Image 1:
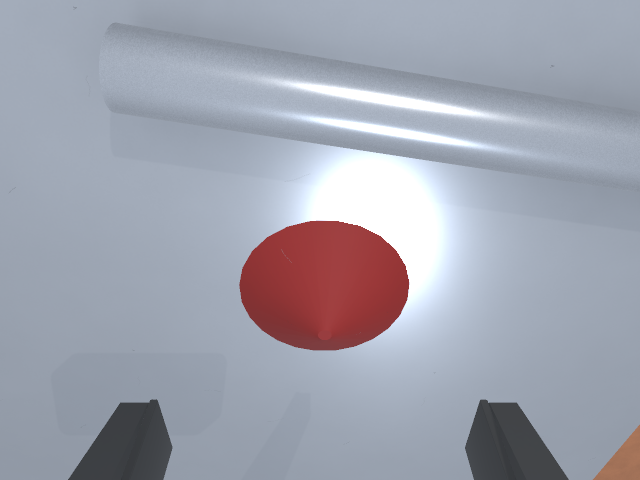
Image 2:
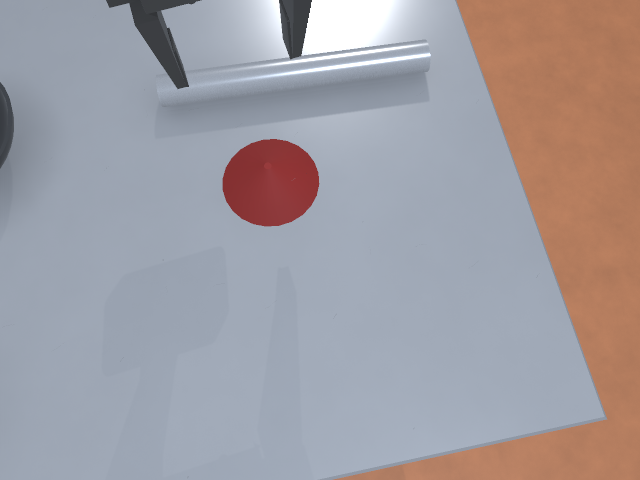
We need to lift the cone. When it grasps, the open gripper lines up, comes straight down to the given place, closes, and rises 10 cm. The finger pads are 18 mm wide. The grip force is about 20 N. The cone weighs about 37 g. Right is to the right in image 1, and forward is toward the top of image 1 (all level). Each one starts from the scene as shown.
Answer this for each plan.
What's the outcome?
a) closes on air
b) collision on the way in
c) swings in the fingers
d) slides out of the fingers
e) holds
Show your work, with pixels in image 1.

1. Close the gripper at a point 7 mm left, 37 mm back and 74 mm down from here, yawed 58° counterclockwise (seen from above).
Open fingertips: [261, 361] and [347, 257]
Their height above the table: 19 mm
Way in: clear.
The fingers overlap it by 7 mm from their tips.
They meet a corner or a slope.
That's too steep for friction to hold.
Answer: d

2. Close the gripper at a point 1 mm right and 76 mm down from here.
Open fingertips: [229, 235] and [415, 236]
Their height above the table: 18 mm
Way in: clear.
Between the pads: nothing. They close 14 mm short of it.
Answer: a
